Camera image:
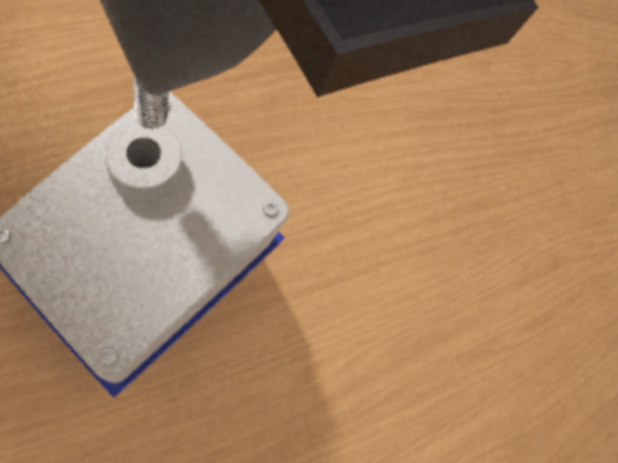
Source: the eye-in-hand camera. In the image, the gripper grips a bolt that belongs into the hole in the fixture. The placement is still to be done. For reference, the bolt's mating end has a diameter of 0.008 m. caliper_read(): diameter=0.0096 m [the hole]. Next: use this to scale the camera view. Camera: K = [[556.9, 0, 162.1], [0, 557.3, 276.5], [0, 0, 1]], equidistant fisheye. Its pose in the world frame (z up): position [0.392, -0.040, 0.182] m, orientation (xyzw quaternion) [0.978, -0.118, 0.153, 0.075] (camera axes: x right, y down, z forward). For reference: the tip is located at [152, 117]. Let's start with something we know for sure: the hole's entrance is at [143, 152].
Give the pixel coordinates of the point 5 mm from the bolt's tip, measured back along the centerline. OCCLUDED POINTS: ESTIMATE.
[151, 105]

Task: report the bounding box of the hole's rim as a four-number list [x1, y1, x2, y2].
[125, 137, 161, 168]

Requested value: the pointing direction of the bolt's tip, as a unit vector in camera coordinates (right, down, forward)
[-0.01, 0.27, 0.96]

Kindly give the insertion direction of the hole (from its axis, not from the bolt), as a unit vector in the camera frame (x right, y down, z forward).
[-0.02, 0.22, 0.97]

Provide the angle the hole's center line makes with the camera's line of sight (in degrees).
26°

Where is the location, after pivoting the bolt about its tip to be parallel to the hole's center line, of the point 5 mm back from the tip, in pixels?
[152, 106]

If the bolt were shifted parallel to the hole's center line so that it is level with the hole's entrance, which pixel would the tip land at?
[151, 146]

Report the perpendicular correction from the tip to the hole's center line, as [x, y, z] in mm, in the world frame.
[-2.5, -1.1, -0.1]

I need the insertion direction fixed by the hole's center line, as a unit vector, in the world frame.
[0.20, -0.39, -0.90]

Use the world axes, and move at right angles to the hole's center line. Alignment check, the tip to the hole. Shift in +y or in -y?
-y

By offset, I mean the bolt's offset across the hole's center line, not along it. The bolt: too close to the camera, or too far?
Too far

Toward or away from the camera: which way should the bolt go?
Toward the camera

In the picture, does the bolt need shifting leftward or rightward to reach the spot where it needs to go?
It needs shifting leftward.
